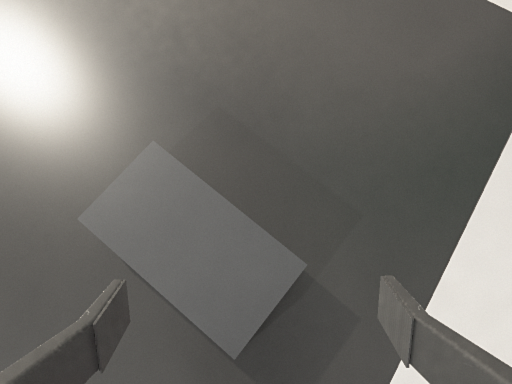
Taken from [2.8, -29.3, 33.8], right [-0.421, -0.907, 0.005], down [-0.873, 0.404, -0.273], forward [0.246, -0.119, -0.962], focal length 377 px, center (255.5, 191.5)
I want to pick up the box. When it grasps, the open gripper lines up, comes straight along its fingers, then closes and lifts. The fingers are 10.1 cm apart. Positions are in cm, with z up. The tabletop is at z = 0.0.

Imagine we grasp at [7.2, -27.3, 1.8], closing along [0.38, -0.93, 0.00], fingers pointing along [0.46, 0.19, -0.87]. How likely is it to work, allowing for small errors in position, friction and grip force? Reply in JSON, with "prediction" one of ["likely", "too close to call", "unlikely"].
{"prediction": "likely"}
